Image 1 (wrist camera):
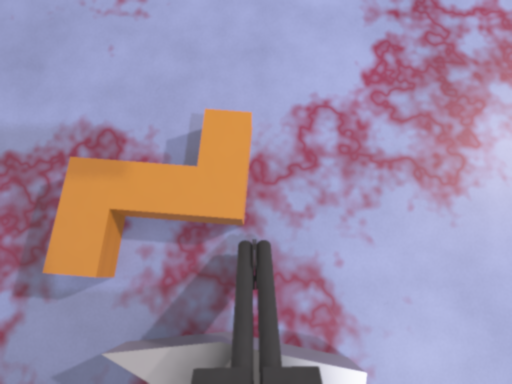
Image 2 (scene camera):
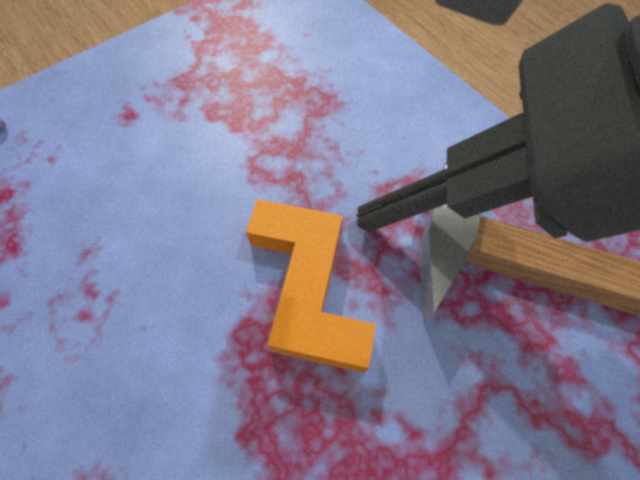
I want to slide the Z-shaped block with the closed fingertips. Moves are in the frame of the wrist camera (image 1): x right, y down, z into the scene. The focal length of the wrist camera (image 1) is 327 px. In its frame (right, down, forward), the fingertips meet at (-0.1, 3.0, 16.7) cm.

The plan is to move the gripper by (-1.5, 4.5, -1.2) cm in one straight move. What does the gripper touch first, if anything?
The hammer

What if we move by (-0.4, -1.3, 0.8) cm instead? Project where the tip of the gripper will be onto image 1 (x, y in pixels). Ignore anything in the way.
(246, 224)
